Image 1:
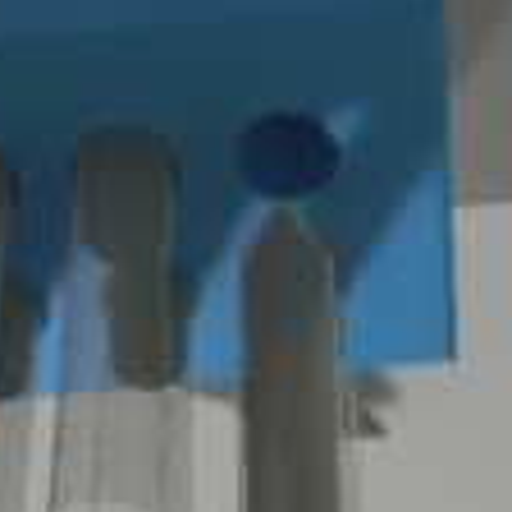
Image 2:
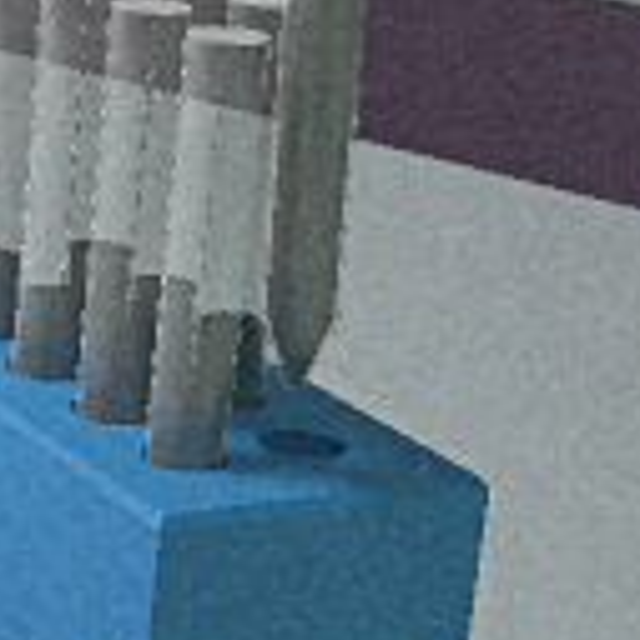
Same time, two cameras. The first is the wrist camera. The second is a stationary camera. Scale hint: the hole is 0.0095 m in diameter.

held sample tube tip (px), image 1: (281, 210)
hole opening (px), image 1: (287, 158)
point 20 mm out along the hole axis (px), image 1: (293, 295)
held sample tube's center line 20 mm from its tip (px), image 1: (287, 361)
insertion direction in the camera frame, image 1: [-0.07, -0.73, 0.68]
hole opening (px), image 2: (301, 441)
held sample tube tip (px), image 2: (293, 388)
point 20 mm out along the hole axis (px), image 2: (321, 271)
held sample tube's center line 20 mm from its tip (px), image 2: (307, 216)
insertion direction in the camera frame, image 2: [-0.05, 0.95, 0.31]
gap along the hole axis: 6.2 mm
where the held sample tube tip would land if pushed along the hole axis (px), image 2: (287, 440)
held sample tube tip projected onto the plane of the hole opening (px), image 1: (280, 170)
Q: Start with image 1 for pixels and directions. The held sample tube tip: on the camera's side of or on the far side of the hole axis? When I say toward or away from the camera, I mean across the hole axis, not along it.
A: far side
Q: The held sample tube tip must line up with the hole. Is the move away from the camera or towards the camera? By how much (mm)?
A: 1.3 mm towards
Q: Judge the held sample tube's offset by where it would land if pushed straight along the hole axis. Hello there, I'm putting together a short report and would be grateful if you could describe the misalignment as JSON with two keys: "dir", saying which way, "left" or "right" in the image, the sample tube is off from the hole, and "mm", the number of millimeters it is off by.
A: {"dir": "left", "mm": 0.7}
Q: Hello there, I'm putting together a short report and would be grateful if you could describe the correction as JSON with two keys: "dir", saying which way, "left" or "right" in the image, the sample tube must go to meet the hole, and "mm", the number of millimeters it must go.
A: {"dir": "right", "mm": 0.7}
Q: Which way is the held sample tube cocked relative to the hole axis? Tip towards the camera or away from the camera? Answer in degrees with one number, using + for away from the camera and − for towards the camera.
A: -2
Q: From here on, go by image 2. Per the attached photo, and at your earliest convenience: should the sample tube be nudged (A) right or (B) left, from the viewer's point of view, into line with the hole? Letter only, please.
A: A
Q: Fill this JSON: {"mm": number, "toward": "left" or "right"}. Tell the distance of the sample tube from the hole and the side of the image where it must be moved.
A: {"mm": 1.5, "toward": "right"}
